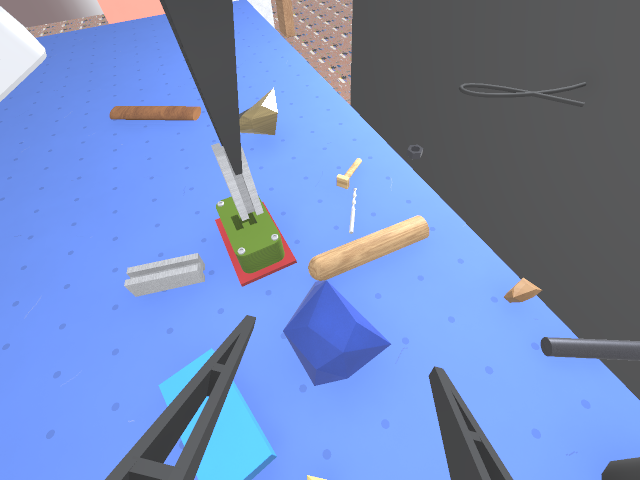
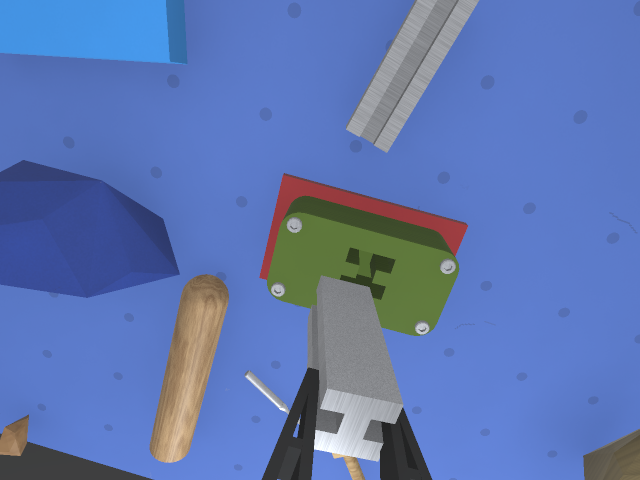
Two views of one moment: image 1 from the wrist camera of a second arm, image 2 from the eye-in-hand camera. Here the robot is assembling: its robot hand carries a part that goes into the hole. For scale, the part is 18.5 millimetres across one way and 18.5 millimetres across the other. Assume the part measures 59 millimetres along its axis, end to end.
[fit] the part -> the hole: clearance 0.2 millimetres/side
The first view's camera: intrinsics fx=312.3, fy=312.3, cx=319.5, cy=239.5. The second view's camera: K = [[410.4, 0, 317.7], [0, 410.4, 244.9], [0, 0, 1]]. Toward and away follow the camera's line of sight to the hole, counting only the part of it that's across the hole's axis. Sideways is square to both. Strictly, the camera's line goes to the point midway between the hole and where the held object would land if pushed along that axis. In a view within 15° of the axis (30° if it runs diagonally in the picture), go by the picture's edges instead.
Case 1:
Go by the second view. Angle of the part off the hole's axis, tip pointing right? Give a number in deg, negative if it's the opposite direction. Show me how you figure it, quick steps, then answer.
Tip at (338, 302)
50 mm back along its center line: (350, 398)
If it were straight, that would be at (333, 397)
The difference has a component of 16.7 px right
At about 3.87 px/mm, that's 16.7 / 3.87 = 4.3 mm
Its back end leans asin(4.3 / 50) = 5° that way, so its tip points left
=> -5
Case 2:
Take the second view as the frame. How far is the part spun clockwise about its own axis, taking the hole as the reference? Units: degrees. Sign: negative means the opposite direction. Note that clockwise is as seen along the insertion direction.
1
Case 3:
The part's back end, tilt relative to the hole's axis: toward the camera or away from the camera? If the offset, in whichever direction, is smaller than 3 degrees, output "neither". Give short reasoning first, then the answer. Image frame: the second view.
If it were straight, the part would be seen about 29° from end-on
It's seen about 30° from end-on
Its back end leans 30 - 29 = 1° away from the camera, so its tip points toward the camera
=> neither
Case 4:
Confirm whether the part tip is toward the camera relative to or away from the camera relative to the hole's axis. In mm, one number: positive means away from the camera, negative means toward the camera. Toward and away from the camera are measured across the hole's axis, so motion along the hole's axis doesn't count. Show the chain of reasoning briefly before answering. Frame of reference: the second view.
The second view: tip at (338, 302), hole at (365, 274)
The first view: tip at (249, 210), hole at (243, 219)
Let g be the gap along the axis, d the offset away from the second view's camera, and s the offset to the right in the second view
s ≈ -10.9 mm
In the second view it looks 9.7 mm out along the axis: 0.43 g + 0.9 d + 0.07 s = 9.7
In the first view it looks 5.9 mm out along the axis: 0.71 g + 0.26 d + 0.66 s = 5.9
Solving: g = 17.2 mm, d = 3.4 mm
=> 3.4
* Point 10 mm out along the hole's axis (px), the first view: (241, 212)
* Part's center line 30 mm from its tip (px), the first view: (239, 181)
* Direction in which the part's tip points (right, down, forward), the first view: [0.11, 0.67, 0.73]
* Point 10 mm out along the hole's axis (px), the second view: (366, 285)
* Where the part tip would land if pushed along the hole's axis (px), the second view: (339, 282)
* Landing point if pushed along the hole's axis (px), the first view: (254, 223)
